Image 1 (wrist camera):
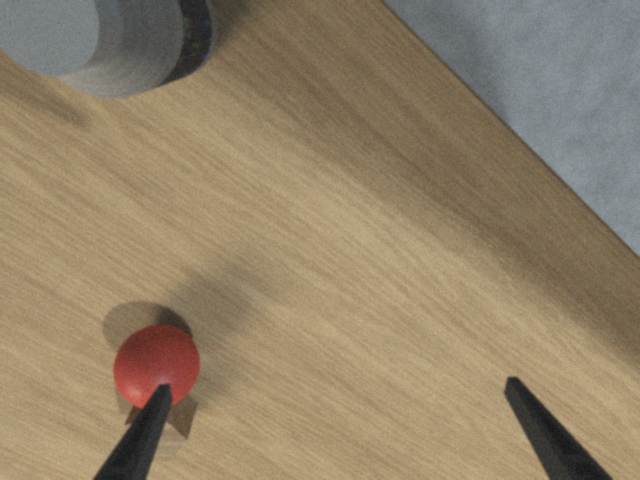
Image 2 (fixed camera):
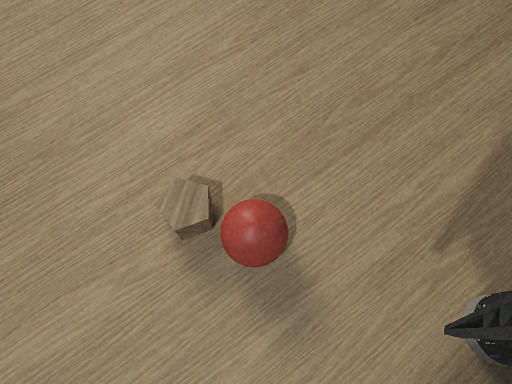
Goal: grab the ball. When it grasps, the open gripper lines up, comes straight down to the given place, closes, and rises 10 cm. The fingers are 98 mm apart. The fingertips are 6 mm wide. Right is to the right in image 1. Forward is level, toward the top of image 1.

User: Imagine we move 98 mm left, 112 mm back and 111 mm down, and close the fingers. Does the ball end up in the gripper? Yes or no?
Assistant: No

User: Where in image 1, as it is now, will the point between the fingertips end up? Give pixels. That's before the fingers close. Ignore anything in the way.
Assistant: [164, 403]
